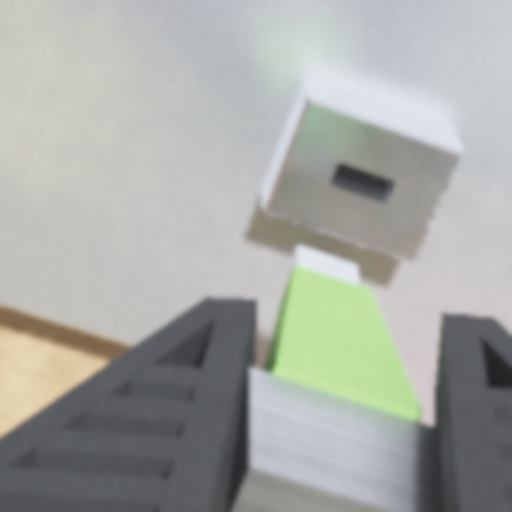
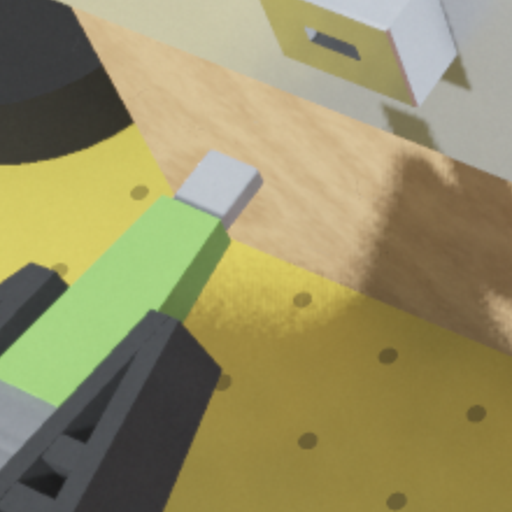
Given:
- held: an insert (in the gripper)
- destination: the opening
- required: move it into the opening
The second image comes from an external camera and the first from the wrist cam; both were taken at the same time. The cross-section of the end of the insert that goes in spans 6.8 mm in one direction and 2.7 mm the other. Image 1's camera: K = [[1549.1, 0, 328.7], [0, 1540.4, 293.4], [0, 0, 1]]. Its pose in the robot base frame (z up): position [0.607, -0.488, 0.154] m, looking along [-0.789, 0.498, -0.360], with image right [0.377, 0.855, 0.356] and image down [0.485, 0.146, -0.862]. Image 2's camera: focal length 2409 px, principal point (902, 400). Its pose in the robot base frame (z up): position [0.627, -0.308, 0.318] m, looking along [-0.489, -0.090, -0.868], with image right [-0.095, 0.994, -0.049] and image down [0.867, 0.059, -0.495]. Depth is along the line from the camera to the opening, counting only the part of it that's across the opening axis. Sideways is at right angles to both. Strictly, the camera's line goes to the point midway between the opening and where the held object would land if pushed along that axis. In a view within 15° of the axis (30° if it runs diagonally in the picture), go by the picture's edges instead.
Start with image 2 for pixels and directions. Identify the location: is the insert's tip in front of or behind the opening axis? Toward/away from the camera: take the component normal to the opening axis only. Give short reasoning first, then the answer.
Image 2: leading end at (237, 165), opening at (332, 43)
Image 1: leading end at (323, 265), opening at (362, 183)
Let g be the gap along the axis, d the offset away from image 2's camera, and s the offset to the right in image 2
s ≈ -0.4 mm
In image 2 it looks 17.4 mm out along the axis: 0.91 g + 0.42 d = 17.4
In image 1 it looks -5.8 mm across the axis (right is positive): -0.91 d + 0.41 s = -5.8
Solving: g = 16.3 mm, d = 6.2 mm
Answer: behind
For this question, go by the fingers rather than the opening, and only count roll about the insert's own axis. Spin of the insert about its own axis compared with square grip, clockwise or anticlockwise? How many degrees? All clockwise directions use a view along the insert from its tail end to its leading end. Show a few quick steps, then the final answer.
Across its leading end, its midline runs from (213, 154) to (262, 176)
Square in the fingers, that would run from (217, 160) to (258, 170)
So it's rolled about 17° clockwise
Answer: clockwise, 17°
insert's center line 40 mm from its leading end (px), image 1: (337, 452)
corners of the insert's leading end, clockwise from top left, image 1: (296, 244), (358, 264), (348, 287), (287, 266)
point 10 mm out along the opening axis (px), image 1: (369, 214)
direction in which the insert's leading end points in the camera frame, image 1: [-0.03, -0.39, 0.92]
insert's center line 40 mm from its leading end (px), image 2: (20, 445)
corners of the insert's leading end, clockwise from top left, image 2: (209, 147), (259, 169), (265, 183), (216, 161)
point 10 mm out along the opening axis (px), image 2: (284, 108)
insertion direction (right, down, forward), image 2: [0.44, -0.79, 0.42]
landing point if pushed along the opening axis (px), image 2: (316, 59)
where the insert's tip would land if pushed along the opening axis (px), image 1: (316, 210)
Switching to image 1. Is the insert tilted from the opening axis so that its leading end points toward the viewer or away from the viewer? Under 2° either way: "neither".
neither
